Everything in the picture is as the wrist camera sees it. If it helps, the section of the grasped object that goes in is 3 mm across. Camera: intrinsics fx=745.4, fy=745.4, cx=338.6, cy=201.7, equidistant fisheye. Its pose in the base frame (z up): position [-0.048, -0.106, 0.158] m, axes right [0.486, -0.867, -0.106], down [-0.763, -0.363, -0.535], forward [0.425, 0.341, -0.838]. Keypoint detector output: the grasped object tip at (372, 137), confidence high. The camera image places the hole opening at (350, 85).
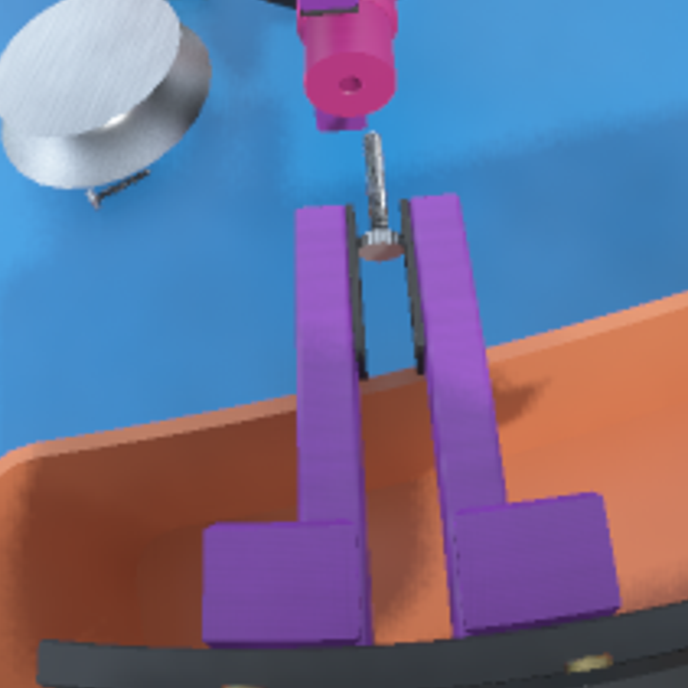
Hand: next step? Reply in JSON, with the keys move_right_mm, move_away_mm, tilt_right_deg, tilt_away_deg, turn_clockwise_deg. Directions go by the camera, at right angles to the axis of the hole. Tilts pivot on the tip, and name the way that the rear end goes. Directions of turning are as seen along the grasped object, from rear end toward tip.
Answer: {"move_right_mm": -3.1, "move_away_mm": -3.6, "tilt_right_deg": -1, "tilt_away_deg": -7, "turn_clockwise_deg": 0}

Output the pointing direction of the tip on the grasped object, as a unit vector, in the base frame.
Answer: [0.85, 0.52, 0.07]

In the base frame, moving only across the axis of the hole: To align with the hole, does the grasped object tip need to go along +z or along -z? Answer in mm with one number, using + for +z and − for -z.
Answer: 3.7
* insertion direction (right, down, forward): [-0.02, -0.81, 0.58]
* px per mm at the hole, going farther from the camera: 4.1
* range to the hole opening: 12.6 cm
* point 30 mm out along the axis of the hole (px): (357, 234)
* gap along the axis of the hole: 8.6 mm
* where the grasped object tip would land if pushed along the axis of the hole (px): (369, 99)
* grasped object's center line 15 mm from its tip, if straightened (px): (377, 211)
